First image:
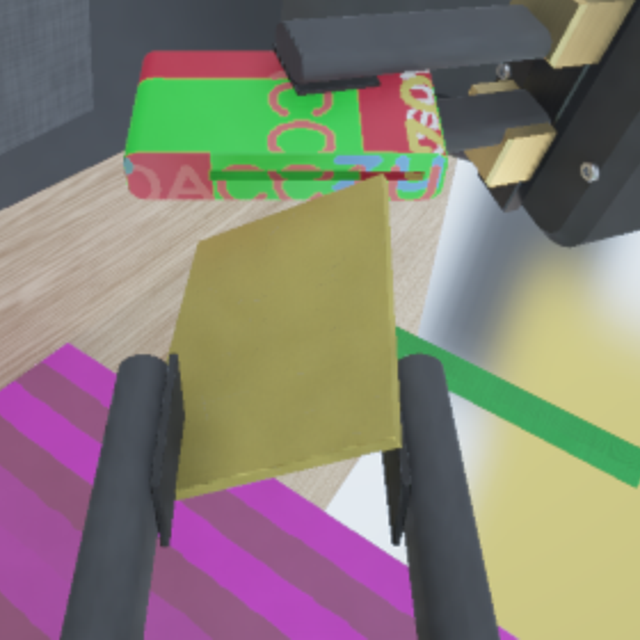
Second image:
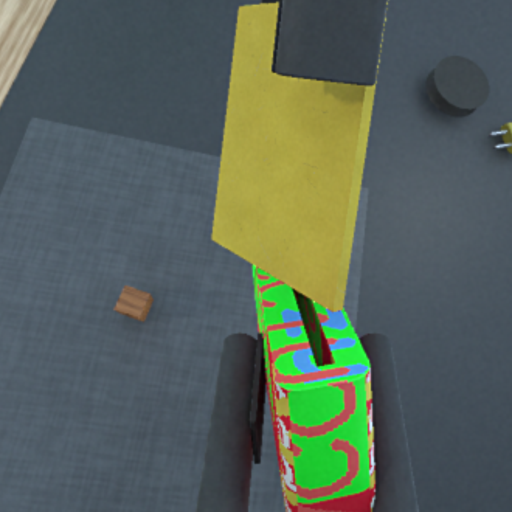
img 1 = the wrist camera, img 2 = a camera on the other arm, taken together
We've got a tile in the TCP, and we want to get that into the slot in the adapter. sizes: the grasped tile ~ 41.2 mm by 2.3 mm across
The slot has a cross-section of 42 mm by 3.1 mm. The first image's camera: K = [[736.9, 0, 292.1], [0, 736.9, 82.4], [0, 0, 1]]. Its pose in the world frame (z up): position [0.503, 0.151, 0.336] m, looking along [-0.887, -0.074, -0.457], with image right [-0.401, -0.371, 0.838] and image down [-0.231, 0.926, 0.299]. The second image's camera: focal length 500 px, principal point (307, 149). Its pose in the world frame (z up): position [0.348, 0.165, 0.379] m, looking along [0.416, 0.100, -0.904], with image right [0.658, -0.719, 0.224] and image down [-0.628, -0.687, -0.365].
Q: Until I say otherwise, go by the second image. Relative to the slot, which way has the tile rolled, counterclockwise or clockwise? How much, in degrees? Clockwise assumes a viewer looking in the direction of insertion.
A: counterclockwise, 29.7 degrees

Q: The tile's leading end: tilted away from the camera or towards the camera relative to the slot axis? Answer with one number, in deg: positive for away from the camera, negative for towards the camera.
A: -6.4

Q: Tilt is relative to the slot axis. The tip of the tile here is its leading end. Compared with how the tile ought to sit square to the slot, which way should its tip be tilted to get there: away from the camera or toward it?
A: Away from the camera

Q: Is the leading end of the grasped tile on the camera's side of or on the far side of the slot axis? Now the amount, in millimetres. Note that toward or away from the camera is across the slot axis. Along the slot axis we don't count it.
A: far side, 4.7 mm

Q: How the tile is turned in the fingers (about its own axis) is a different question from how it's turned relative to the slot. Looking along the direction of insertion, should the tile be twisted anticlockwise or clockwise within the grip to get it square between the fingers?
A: clockwise

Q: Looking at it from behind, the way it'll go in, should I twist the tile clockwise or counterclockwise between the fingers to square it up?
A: clockwise

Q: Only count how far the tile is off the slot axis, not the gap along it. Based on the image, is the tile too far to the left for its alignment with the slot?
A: Yes

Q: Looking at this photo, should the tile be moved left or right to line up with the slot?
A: It should be moved right.

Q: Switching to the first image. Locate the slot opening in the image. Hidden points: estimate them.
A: (316, 175)

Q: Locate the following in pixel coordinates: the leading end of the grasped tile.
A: (289, 212)

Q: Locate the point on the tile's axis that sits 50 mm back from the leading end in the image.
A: (259, 454)

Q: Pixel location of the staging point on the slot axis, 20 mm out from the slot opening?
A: (320, 265)

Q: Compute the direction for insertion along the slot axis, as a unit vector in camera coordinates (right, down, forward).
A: [-0.01, -0.70, 0.72]

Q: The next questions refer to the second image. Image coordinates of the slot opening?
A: (302, 298)

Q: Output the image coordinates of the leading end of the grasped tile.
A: (267, 270)

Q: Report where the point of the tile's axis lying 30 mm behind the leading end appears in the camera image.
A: (286, 122)

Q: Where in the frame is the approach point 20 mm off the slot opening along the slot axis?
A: (295, 200)

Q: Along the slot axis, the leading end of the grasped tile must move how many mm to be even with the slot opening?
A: 4.3 mm

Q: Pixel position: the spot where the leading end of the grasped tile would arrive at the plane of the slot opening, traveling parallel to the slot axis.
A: (269, 289)

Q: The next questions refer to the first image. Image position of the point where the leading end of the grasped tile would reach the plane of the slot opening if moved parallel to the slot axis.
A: (289, 194)

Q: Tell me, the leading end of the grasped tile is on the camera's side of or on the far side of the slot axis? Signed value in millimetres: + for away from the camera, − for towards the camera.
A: 5.9
